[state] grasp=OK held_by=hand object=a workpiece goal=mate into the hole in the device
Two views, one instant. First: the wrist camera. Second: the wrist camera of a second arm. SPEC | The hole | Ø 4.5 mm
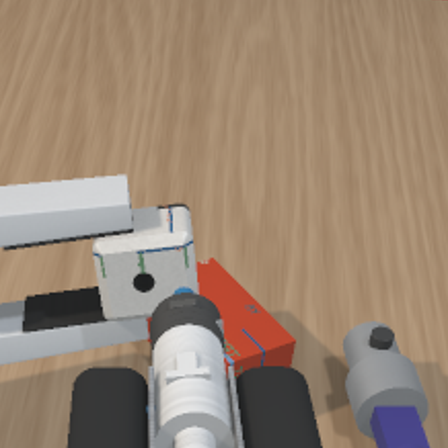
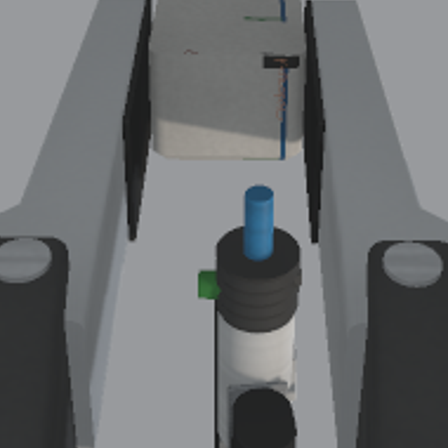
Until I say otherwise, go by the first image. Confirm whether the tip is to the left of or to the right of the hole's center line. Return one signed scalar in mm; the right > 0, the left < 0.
7.7
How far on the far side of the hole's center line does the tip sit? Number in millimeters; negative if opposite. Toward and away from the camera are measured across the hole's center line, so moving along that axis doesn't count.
-5.2
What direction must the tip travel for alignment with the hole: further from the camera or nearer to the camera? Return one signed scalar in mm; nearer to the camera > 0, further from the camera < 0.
-5.2
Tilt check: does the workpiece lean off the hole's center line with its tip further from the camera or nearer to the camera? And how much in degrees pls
0°
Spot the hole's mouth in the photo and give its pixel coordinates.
(143, 282)
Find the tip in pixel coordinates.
(183, 296)
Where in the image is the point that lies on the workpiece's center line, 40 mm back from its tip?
(192, 416)
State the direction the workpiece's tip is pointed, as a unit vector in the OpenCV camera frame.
[-0.01, -0.60, 0.80]
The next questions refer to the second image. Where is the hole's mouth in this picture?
(228, 127)
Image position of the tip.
(259, 193)
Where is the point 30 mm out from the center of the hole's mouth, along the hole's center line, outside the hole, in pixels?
(227, 303)
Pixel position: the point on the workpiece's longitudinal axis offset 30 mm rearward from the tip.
(255, 347)
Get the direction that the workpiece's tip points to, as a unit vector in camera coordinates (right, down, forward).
[0.02, -0.89, -0.45]
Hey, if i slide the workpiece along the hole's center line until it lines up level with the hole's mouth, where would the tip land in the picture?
(261, 96)
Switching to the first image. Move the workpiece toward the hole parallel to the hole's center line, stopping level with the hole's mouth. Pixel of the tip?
(181, 257)
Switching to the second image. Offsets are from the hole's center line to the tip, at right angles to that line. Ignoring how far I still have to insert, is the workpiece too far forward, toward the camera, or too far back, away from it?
It's too far back.
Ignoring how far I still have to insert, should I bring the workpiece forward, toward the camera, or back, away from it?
I should bring it forward.
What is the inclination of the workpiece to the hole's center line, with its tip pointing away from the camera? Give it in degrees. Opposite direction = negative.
0
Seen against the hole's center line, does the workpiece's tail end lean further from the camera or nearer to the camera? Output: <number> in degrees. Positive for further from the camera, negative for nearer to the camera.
0
